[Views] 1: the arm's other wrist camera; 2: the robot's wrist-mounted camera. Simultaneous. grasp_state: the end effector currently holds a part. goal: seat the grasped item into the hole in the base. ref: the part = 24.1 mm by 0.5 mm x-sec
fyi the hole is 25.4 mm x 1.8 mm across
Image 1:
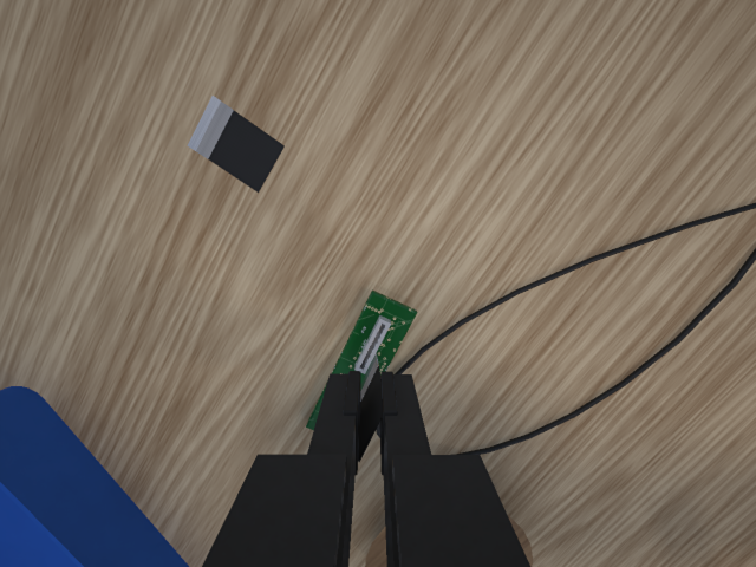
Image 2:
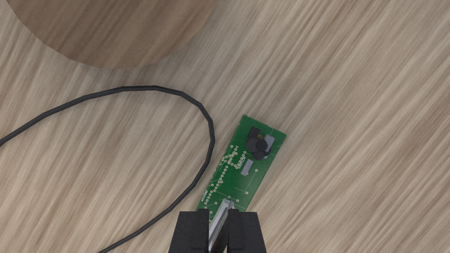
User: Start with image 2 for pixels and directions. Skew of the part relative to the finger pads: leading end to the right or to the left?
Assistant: Right
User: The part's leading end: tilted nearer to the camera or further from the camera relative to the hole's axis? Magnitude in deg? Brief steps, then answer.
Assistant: If it were straight, the part would be seen about 32° from end-on
It's seen about 30° from end-on
Its rear end leans 32 - 30 = 2° nearer to the camera, so its leading end points further from the camera
Final answer: 2 degrees further
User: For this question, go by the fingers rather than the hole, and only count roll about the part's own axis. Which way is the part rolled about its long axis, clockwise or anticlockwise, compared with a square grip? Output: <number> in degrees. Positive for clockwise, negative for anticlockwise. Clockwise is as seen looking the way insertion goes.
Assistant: +22
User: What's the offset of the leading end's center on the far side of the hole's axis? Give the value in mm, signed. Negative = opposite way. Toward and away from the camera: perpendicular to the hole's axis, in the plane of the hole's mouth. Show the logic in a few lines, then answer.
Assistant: Image 2: leading end at (222,218), hole at (217,227)
Image 1: leading end at (365,375), hole at (372,347)
Let g be the gap along the axis, d the offset away from image 2's camera, and s the offset to the right in image 2
s ≈ 2.9 mm
In image 2 it looks -4.2 mm out along the axis: 0.56 g + 0.83 d - 0.01 s = -4.2
In image 1 it looks 13.0 mm out along the axis: 0.43 g - 0.9 d = 13.0
Solving: g = 8.2 mm, d = -10.5 mm
Final answer: -10.5
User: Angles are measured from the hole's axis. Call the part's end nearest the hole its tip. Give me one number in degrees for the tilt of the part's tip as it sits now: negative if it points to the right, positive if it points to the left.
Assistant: -5°
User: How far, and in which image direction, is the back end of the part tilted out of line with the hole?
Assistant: 5° to the left
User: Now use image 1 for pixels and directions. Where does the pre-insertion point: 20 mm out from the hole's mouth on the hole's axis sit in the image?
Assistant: (372,368)
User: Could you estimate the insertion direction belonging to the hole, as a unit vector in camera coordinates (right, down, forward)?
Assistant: [-0.02, -0.22, 0.98]
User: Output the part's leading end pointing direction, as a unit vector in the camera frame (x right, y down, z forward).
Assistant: [-0.11, -0.27, 0.96]
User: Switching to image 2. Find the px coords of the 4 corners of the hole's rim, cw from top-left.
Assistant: (225,207), (229,208), (208,246), (205,245)
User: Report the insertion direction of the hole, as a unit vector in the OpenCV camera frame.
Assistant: [-0.02, -0.22, 0.98]
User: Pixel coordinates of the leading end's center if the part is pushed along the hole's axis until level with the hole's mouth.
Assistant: (222,209)
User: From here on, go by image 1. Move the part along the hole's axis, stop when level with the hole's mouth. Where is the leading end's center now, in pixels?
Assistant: (366,366)
